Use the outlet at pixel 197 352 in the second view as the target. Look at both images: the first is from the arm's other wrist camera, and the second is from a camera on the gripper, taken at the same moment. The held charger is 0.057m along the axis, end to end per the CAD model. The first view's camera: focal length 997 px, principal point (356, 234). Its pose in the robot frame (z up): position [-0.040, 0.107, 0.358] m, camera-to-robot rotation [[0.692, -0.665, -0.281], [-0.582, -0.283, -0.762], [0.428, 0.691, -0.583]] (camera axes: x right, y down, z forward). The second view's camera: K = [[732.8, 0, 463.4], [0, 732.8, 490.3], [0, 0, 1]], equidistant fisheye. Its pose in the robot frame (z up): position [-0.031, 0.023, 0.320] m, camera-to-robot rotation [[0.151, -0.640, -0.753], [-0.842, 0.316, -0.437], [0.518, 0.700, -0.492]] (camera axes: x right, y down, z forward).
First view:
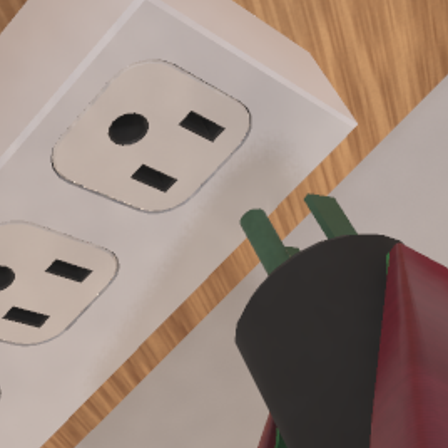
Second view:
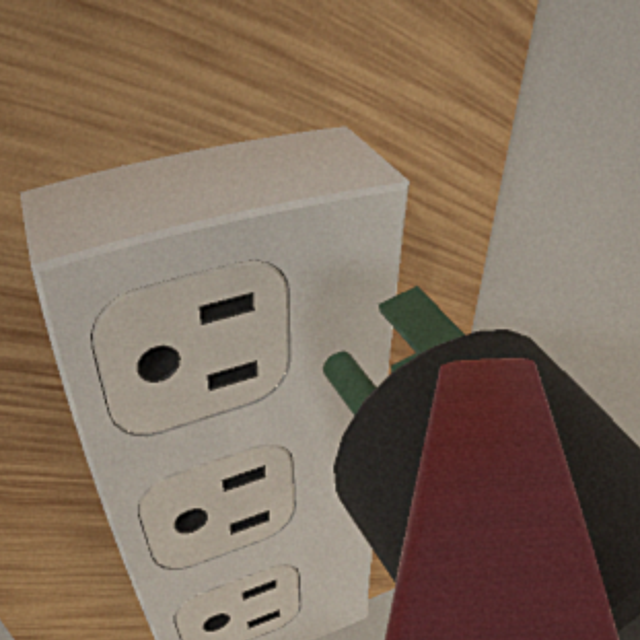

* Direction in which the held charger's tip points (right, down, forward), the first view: [-0.45, -0.70, 0.56]
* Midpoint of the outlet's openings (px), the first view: (155, 142)
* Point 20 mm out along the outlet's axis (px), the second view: (241, 444)
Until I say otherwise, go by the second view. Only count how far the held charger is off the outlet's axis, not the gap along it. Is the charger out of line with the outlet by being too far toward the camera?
No
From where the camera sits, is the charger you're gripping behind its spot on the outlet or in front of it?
Behind
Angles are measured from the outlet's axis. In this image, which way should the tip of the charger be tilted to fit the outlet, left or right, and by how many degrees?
Right, 1.9 degrees
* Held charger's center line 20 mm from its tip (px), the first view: (327, 304)
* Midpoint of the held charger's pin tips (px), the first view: (277, 219)
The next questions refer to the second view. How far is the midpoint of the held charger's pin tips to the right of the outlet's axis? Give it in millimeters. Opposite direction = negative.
22.0
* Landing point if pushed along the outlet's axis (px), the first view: (255, 179)
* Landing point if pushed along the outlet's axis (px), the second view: (341, 304)
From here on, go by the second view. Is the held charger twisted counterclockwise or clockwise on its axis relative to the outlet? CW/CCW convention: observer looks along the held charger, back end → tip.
Counterclockwise
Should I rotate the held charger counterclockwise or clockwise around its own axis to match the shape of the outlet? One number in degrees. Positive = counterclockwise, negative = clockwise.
-13.9
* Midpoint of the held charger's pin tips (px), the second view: (371, 344)
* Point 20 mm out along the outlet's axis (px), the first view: (196, 225)
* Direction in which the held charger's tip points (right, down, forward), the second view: [-0.55, -0.69, 0.48]
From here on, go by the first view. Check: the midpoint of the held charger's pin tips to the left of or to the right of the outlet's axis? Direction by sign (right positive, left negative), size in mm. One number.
12.2
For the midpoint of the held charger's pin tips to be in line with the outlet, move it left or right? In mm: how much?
12.2 mm left
